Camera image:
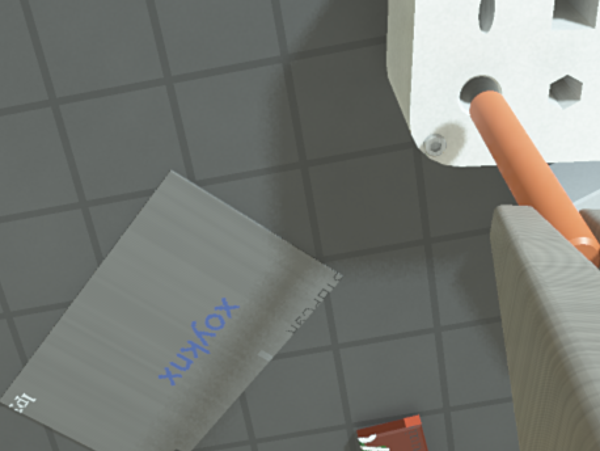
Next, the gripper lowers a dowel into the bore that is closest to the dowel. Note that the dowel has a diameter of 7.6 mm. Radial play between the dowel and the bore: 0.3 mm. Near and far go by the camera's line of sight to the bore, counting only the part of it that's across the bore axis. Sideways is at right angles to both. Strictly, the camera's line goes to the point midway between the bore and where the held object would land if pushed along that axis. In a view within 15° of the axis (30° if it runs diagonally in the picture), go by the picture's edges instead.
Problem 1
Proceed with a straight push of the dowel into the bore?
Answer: Yes. It's lined up and straight, so push it straight in.
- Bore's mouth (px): (479, 95)
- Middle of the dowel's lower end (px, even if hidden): (487, 107)
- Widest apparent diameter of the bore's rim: 41 px
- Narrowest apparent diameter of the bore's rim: 35 px
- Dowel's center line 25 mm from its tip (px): (518, 160)
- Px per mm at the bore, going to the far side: 4.4
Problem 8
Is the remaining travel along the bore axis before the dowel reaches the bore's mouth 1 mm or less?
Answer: No
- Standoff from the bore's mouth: 7 mm
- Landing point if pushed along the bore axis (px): (479, 95)
